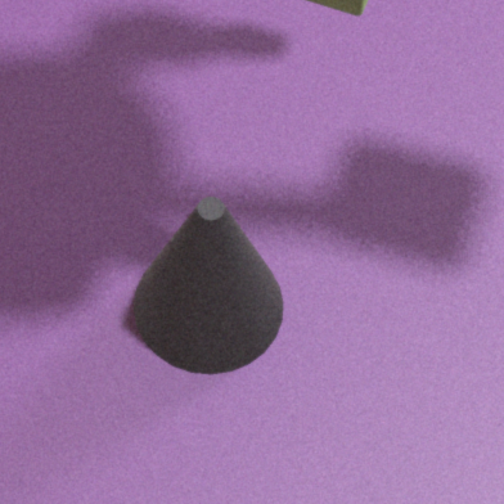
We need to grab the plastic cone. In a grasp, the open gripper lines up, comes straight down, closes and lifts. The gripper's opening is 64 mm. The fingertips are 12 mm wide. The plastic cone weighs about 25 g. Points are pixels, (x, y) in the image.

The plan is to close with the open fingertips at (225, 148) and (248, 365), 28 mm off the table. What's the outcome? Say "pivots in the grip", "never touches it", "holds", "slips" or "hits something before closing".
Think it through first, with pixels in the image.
Way in: clear.
The fingers overlap it by 25 mm from their tips.
Width at the pads: 21 mm
Once gripped, the pads press on it about 20° from head-on.
Weight: about 25 g
Center of mass: (209, 279), 6 mm horizontally from the middle of where it's gripped
The pads can hold that.
Answer: holds
